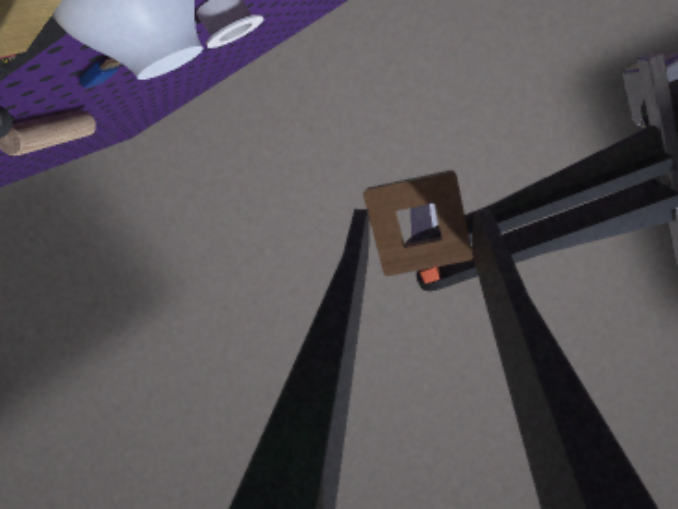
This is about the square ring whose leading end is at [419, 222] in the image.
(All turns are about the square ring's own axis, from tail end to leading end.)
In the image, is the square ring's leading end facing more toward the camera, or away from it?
Away

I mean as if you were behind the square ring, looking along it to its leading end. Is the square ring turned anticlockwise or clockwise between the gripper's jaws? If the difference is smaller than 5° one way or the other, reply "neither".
Anticlockwise
